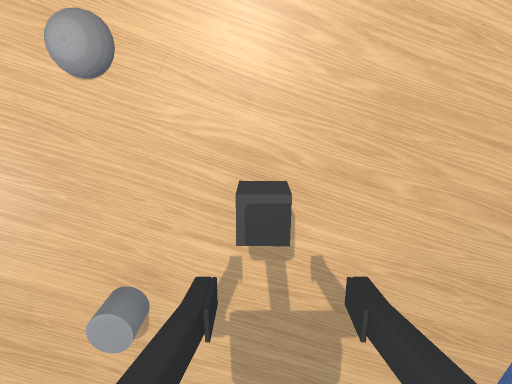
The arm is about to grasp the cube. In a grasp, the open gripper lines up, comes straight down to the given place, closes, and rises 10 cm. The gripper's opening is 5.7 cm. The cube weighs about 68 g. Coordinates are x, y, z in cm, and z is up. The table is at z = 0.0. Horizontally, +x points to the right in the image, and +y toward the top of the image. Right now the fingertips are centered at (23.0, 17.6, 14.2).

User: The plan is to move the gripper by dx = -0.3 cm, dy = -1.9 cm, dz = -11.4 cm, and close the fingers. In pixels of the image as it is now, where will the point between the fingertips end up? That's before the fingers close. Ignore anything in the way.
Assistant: (267, 230)

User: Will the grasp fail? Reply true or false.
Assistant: false
